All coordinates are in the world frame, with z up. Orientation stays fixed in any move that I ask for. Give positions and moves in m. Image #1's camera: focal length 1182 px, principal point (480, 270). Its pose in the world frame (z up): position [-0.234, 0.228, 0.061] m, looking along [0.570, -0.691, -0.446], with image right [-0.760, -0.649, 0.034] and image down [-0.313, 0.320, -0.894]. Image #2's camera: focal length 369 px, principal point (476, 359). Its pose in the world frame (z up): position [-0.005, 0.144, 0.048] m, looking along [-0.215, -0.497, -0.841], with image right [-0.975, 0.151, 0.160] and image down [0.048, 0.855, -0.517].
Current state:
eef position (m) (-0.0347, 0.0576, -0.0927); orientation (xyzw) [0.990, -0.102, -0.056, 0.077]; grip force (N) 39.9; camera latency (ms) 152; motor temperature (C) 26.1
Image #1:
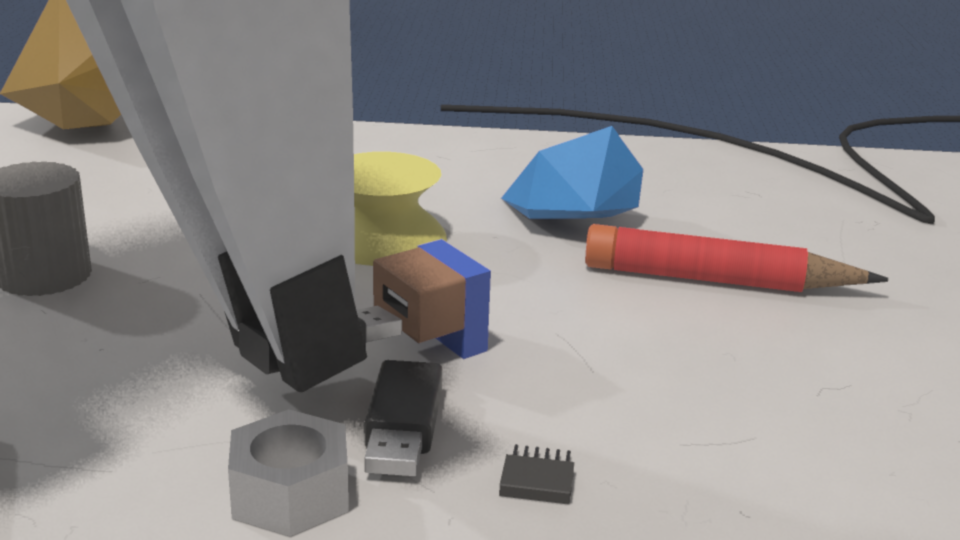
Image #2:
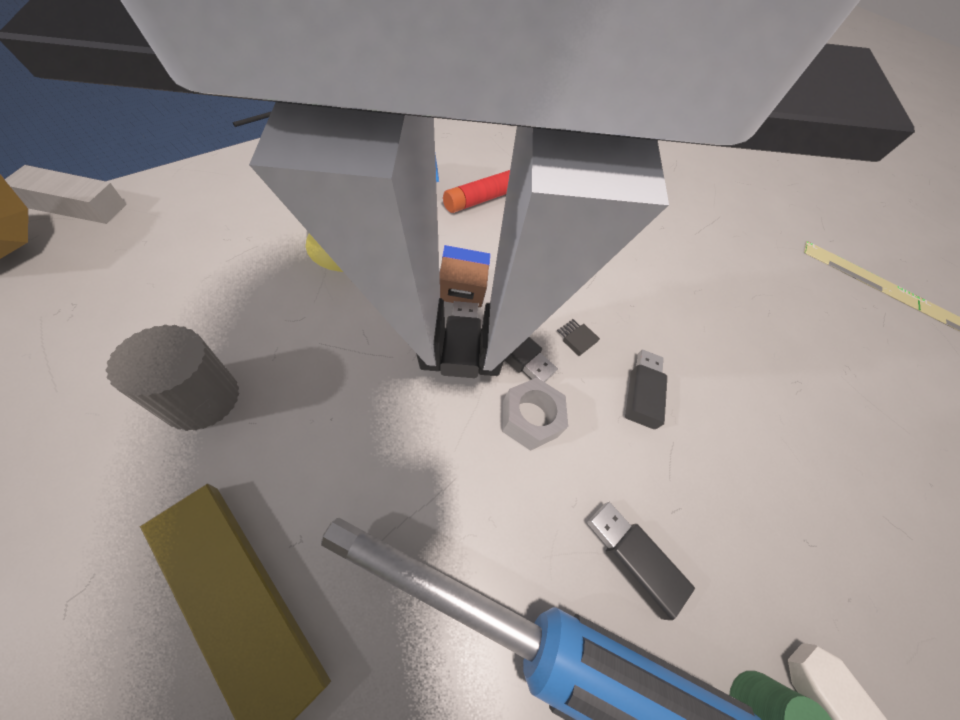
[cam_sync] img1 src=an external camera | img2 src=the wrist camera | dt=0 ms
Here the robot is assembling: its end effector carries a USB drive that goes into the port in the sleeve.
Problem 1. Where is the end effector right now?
(-0.0347, 0.0576, -0.0927)
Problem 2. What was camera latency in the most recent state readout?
152 ms
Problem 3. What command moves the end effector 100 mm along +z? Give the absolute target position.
(-0.0347, 0.0576, 0.0073)
